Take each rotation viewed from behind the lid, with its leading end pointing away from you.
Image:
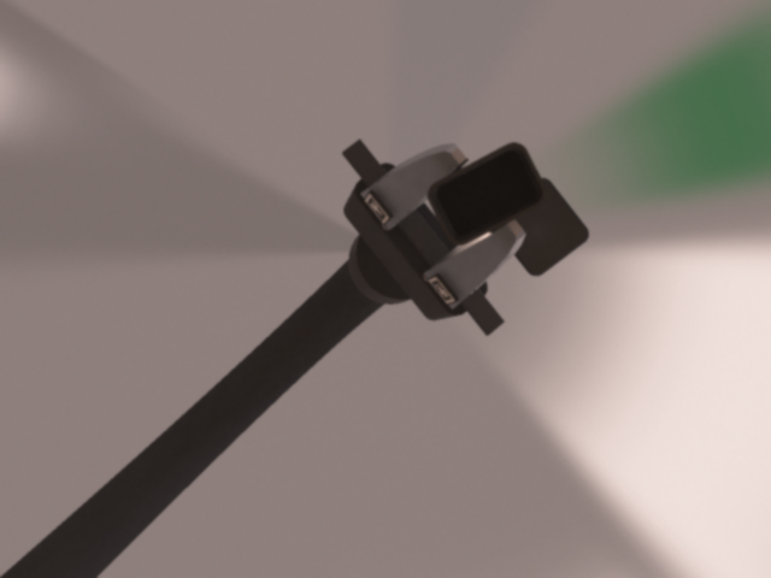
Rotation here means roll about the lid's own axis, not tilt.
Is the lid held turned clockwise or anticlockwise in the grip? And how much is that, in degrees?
11° anticlockwise
